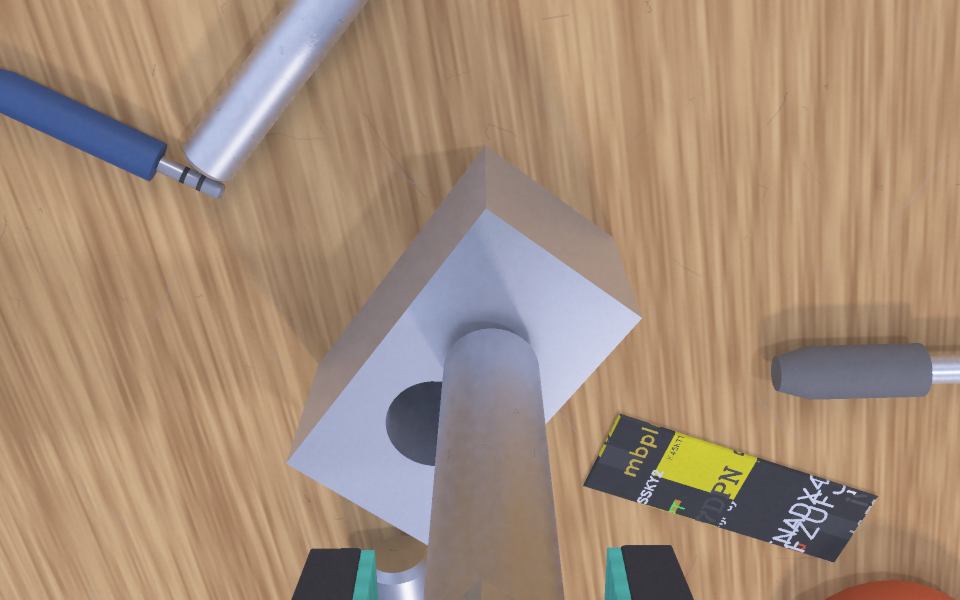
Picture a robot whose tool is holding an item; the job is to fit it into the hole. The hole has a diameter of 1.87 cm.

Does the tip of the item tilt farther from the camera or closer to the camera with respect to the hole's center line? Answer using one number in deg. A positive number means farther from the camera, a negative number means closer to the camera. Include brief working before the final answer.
If it were straight, the item would be seen about 29° from end-on
It's seen about 28° from end-on
Its back end leans 29 - 28 = 1° closer to the camera, so its tip points farther from the camera
Answer: 1
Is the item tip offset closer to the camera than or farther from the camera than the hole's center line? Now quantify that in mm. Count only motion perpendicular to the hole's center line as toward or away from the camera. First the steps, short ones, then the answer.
Tip at [491, 366], hole at [435, 424]
Gap along the axis ≈ 1.6 mm
Pushed straight in, it lands at [491, 362]
Its miss has a component of 64.1 px closer to the camera
Scale that way ≈ 4.7 px/mm
Offset = 64.1 / 4.7 = 13.6 mm
Answer: closer, 13.6 mm
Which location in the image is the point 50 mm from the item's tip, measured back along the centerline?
[493, 550]
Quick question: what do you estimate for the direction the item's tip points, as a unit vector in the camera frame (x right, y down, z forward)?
[0.01, -0.41, 0.91]
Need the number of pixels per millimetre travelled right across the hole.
5.4
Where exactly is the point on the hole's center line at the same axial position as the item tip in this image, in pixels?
[435, 429]
